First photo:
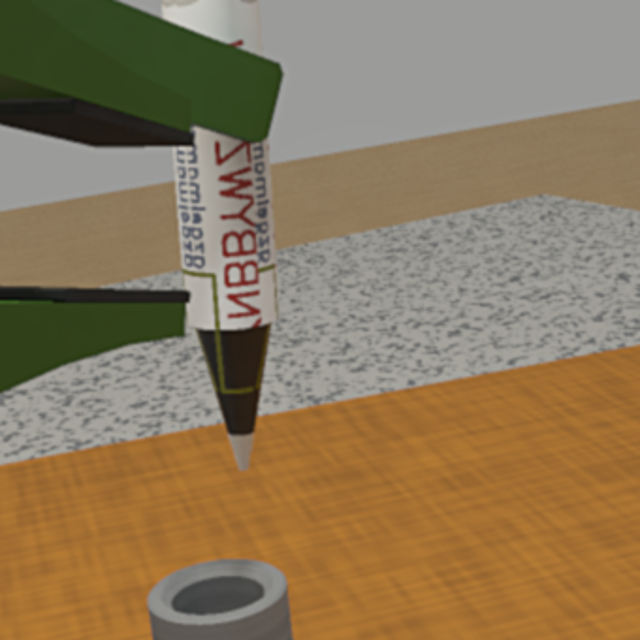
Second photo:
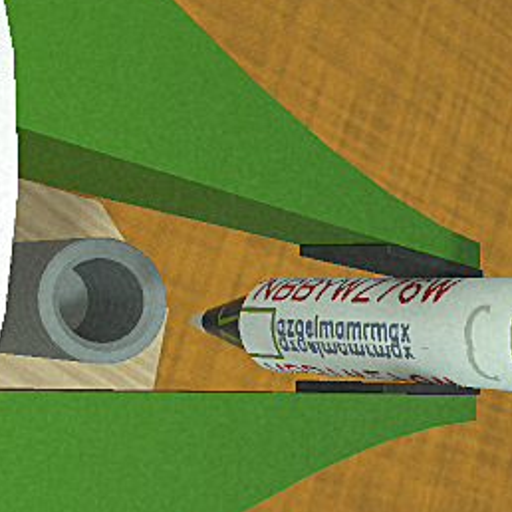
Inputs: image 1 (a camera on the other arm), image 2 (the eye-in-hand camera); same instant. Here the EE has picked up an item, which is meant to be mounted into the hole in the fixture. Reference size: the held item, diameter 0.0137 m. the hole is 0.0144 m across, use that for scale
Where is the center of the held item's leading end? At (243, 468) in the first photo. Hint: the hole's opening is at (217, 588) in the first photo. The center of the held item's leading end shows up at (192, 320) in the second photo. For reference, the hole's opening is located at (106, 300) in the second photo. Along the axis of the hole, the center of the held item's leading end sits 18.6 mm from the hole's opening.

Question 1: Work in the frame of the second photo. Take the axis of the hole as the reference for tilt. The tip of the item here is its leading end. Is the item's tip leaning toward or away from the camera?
It's leaning toward the camera.

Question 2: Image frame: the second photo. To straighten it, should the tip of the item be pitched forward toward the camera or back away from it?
The tip should be pitched back away from the camera.

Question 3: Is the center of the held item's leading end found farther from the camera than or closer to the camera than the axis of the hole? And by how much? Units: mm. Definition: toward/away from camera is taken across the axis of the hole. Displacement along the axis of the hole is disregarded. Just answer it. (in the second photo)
5.5 mm farther

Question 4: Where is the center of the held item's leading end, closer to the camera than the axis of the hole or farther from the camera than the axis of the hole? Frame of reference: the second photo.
Farther
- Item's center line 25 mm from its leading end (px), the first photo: (232, 307)
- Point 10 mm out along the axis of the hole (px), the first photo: (209, 527)
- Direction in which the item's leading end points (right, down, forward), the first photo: [0.05, 0.98, 0.20]
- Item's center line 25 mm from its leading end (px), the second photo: (286, 324)
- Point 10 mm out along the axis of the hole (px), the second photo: (134, 301)
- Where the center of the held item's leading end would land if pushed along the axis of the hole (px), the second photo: (138, 318)
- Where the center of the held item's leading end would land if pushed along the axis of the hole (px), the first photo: (257, 582)

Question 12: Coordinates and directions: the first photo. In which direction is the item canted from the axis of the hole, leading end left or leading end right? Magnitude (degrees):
3° left
